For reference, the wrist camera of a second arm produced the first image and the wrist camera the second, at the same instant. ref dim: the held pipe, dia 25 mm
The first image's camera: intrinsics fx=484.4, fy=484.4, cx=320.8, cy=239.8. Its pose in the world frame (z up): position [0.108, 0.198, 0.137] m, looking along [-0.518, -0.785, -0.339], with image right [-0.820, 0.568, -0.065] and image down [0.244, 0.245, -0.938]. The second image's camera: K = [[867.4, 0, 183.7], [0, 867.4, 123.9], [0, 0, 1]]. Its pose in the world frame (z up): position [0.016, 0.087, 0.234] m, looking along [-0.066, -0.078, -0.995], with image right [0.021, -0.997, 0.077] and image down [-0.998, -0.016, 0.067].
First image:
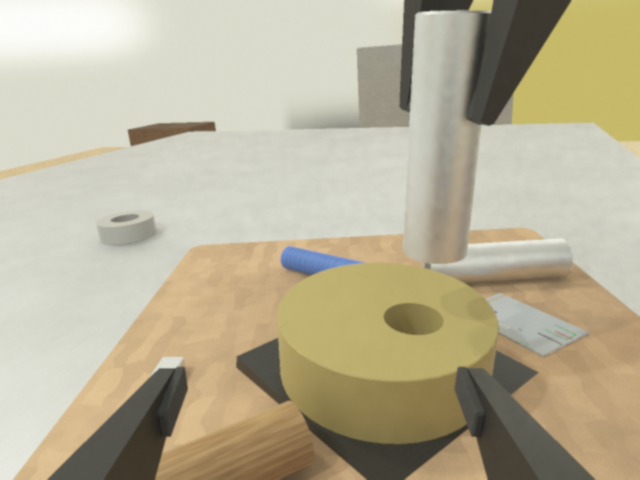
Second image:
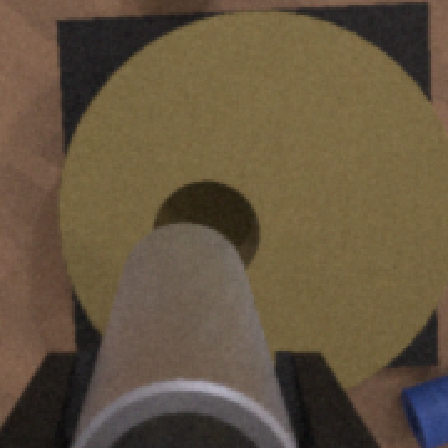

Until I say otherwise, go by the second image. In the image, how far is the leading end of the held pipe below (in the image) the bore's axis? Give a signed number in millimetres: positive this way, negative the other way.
3.7
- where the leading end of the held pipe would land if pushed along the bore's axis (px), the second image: (184, 249)
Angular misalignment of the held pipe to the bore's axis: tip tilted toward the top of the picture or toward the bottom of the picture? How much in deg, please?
0.0°
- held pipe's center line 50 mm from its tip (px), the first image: (445, 122)
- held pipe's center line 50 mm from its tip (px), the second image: (184, 375)
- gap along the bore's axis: 32.8 mm
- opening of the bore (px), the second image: (206, 233)
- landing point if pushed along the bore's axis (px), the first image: (428, 320)
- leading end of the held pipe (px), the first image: (434, 250)
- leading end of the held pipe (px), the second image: (184, 284)
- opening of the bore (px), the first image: (413, 318)
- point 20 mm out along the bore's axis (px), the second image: (208, 252)
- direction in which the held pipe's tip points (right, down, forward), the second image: [0.00, -0.07, 1.00]
